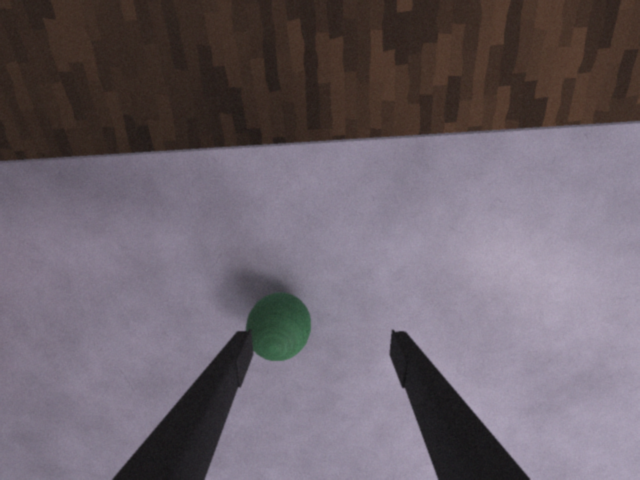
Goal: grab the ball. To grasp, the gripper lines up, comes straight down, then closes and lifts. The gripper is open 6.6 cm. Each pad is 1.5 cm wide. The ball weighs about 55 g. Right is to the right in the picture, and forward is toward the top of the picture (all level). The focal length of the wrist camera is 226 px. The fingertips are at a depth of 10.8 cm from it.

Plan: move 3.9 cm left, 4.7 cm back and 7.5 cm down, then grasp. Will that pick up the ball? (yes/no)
yes
